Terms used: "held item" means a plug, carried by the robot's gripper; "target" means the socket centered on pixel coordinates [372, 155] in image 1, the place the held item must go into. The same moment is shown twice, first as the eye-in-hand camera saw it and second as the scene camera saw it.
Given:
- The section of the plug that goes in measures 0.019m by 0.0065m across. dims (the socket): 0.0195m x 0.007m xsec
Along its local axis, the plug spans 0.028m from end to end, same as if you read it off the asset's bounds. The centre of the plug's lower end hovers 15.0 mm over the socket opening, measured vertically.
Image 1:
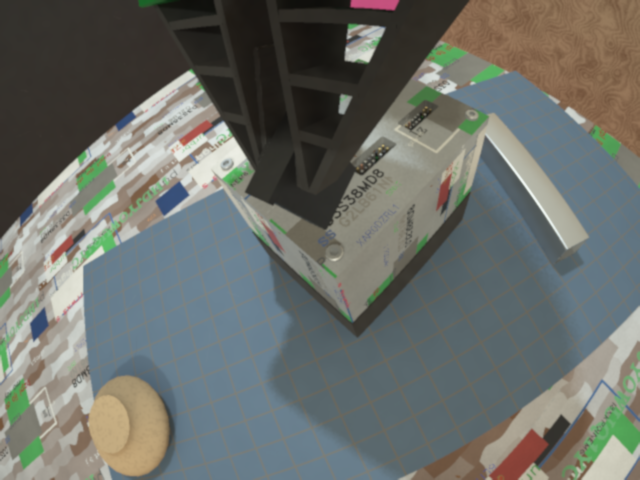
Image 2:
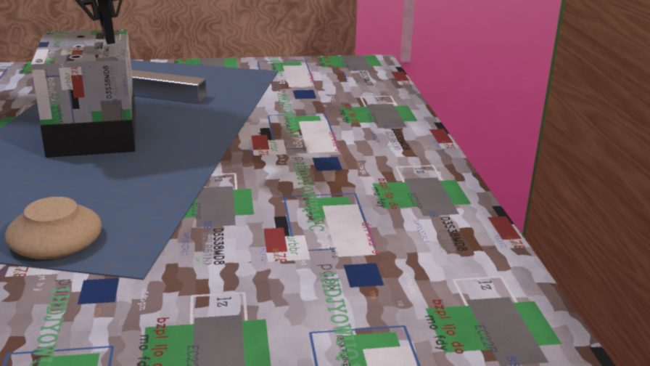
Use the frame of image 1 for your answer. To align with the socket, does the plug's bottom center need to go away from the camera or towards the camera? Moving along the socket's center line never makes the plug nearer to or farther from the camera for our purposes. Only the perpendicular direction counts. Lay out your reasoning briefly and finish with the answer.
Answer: Image 1: bottom at [332, 195], socket at [372, 155]
Image 2: bottom at [108, 36], socket at [98, 45]
Let g be the gap along the axis, d the offset away from image 1's camera, and s the offset to the right in image 1
s ≈ -14.2 mm
In image 1 it looks -10.0 mm out along the axis: 0.68 g + 0.73 d + 0.06 s = -10.0
In image 2 it looks 6.3 mm out along the axis: 0.96 g + 0.2 d + 0.2 s = 6.3
Solving: g = 15.1 mm, d = -26.6 mm
Answer: away
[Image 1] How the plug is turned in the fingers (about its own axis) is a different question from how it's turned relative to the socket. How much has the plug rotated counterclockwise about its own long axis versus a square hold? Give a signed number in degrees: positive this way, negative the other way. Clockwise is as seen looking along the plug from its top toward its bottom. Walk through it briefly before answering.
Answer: Across its bottom, its midline runs from [317, 226] to [347, 165]
Square in the fingers, that would run from [317, 226] to [347, 165]
So it's rolled about 0°
Answer: 0
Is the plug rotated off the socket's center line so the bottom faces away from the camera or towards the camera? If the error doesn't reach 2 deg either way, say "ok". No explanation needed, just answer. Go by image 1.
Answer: away
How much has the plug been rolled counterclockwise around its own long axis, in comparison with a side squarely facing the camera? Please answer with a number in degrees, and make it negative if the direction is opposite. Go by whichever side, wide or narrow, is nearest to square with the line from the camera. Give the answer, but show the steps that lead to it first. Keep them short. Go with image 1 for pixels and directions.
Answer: Across its bottom, its midline runs from [317, 226] to [347, 165]
Square to the camera, that would run from [311, 222] to [354, 168]
So it's rolled about 14° counterclockwise
Answer: 14
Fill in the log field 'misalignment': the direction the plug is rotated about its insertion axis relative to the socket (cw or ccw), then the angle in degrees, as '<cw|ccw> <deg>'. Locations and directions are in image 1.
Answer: ccw 12
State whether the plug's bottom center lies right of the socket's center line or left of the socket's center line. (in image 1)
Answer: left
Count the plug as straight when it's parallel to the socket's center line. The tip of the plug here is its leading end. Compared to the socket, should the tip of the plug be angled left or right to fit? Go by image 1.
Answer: Left.
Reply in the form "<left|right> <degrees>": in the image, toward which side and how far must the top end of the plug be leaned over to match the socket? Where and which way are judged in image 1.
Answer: right 16
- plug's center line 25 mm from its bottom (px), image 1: [285, 158]
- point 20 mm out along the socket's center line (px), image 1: [368, 112]
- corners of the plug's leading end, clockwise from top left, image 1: [337, 161], [357, 168], [326, 231], [308, 222]
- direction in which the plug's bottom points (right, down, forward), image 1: [0.43, 0.20, 0.88]
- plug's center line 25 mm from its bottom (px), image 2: [104, 10]
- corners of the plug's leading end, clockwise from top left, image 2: [102, 30], [110, 29], [115, 43], [107, 44]
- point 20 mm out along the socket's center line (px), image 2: [95, 21]
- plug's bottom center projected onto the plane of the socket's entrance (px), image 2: [110, 55]
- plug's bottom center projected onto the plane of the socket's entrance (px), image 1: [340, 223]
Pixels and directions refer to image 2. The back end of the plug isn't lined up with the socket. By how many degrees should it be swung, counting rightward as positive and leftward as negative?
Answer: +2°
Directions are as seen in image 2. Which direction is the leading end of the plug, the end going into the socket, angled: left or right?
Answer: right
